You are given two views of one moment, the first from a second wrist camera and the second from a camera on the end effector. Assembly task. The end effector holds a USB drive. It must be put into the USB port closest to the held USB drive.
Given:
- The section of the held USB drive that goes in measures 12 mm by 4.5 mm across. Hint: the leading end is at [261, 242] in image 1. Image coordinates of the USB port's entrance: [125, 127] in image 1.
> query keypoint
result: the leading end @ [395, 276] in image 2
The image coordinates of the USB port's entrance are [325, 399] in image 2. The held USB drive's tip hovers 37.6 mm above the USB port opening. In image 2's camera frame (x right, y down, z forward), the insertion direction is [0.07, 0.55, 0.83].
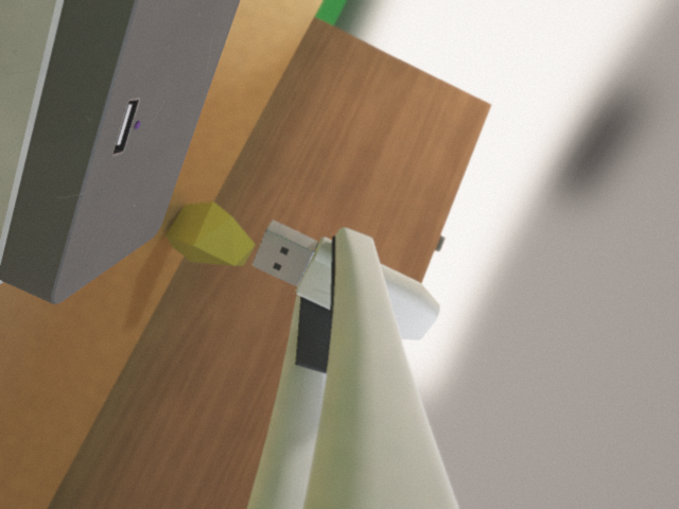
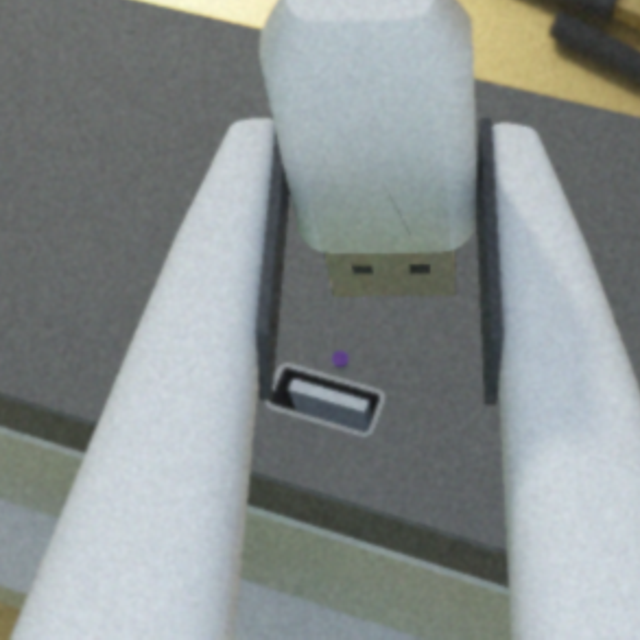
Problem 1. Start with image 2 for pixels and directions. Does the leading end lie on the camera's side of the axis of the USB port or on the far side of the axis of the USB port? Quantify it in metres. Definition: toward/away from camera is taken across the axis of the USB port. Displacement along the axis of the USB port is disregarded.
Camera's side, 0.0057 m
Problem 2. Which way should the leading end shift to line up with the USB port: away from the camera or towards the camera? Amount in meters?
Away, 0.0057 m
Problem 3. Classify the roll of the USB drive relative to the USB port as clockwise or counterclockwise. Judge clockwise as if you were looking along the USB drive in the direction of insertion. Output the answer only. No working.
Counterclockwise
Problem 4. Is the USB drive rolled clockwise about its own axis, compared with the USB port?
No
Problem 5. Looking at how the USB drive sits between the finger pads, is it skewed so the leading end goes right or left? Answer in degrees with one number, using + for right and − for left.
4
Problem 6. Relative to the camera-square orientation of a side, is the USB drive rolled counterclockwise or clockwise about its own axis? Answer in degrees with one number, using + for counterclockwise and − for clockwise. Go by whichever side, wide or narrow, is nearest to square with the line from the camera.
-7
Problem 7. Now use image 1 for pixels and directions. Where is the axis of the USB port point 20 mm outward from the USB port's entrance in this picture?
[208, 165]
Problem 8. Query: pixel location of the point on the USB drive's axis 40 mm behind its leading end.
[414, 315]
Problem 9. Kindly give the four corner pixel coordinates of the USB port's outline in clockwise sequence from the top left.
[128, 100], [139, 99], [123, 151], [112, 154]
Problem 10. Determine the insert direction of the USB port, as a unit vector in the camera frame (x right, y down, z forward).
[-0.90, -0.42, -0.05]
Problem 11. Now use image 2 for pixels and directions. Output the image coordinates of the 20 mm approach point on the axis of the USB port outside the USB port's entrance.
[304, 326]
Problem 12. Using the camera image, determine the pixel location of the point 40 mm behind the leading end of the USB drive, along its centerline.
[364, 23]
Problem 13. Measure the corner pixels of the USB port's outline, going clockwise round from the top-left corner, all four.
[283, 366], [382, 394], [367, 433], [268, 404]
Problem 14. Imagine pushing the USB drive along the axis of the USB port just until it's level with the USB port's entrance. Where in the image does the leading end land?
[417, 424]
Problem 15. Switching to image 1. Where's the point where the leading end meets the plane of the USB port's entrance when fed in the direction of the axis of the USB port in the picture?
[112, 173]
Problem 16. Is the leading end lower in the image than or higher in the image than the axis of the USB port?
Lower
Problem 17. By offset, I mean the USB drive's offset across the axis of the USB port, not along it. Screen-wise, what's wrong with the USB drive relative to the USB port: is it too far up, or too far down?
It's too far down on the screen.
